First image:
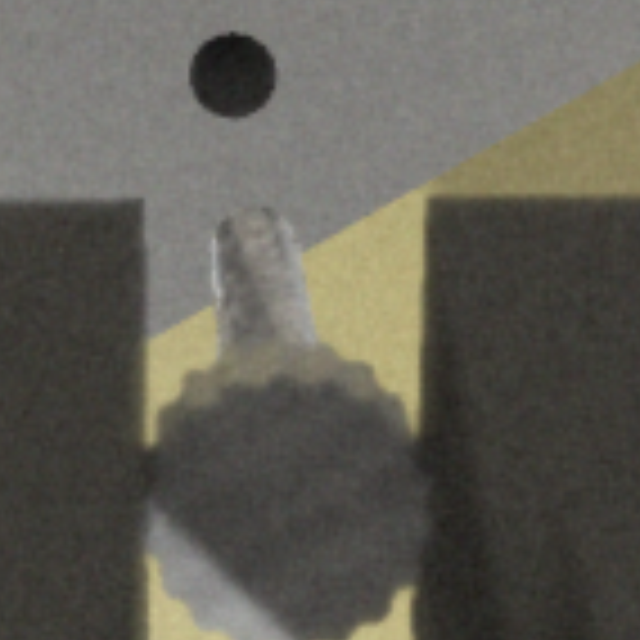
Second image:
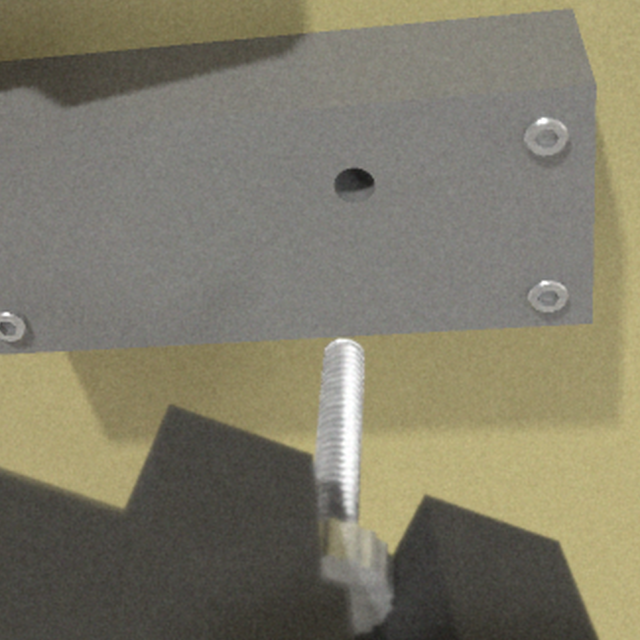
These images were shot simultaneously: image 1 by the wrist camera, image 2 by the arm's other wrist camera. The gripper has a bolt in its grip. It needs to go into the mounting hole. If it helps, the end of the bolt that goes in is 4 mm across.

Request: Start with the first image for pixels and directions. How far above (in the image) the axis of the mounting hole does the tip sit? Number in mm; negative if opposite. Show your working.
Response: Tip at [254, 248], mounting hole at [232, 75]
Gap along the axis ≈ 30.6 mm
Pushed straight in, it lands at [232, 77]
Its miss has a component of 2.0 px down in the image
Scale that way ≈ 17.77 px/mm
Offset = 2.0 / 17.77 = 0.1 mm
Final answer: -0.1
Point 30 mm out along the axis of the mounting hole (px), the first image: [254, 241]
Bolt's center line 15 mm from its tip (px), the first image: [269, 370]
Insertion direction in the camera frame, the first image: [-0.01, -0.09, 1.00]
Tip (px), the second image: [344, 353]
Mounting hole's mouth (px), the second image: [354, 185]
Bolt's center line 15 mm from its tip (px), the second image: [337, 467]
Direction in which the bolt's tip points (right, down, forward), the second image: [0.08, -0.56, 0.82]
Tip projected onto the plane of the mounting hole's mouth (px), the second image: [355, 185]
